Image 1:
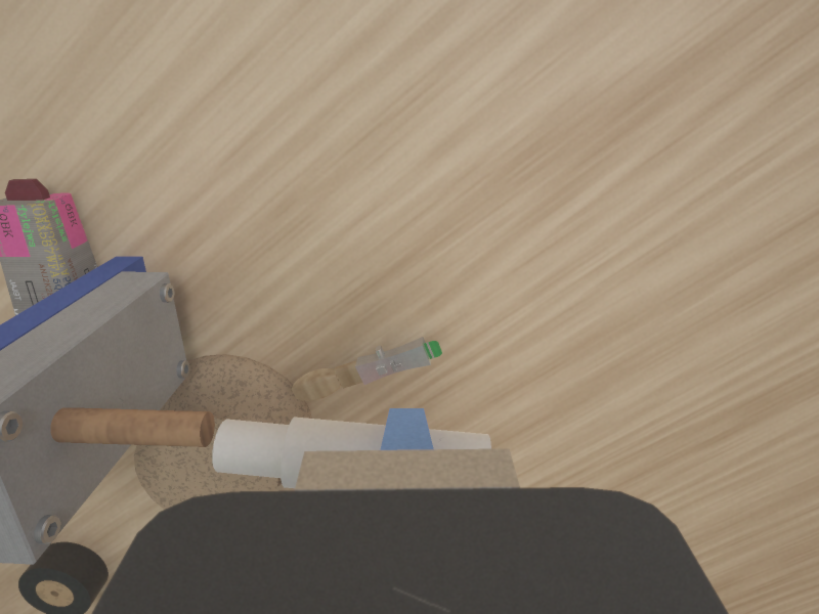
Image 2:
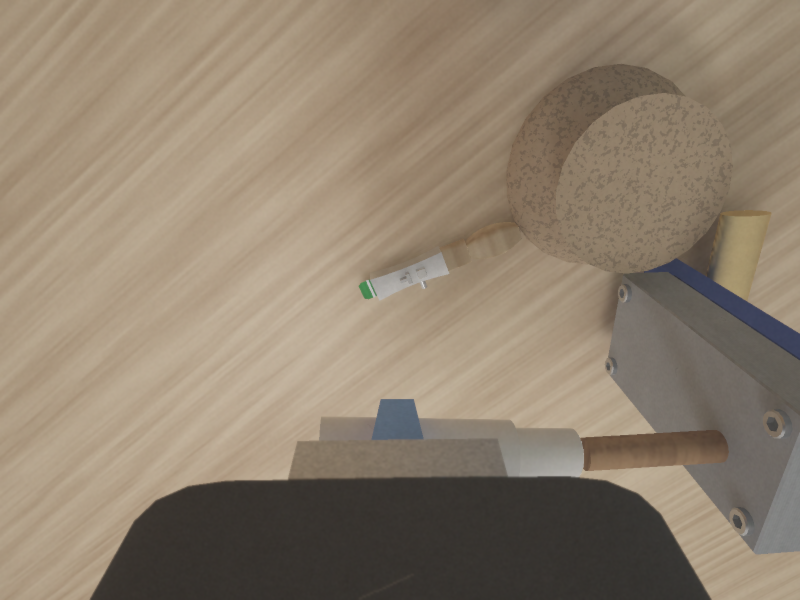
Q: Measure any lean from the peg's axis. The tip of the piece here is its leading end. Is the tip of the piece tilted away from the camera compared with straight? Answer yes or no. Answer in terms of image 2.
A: yes

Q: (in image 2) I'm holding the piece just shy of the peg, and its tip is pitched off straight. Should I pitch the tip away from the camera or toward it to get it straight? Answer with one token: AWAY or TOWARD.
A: TOWARD

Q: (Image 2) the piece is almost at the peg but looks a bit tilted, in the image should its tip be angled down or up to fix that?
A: its tip should be angled up.

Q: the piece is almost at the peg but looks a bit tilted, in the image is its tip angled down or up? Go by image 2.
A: its tip is angled down.

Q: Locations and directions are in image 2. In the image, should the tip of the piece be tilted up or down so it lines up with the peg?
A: up

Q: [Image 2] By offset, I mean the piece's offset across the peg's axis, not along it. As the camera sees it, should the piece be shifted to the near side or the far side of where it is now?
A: the far side

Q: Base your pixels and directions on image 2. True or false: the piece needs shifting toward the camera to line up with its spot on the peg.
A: False
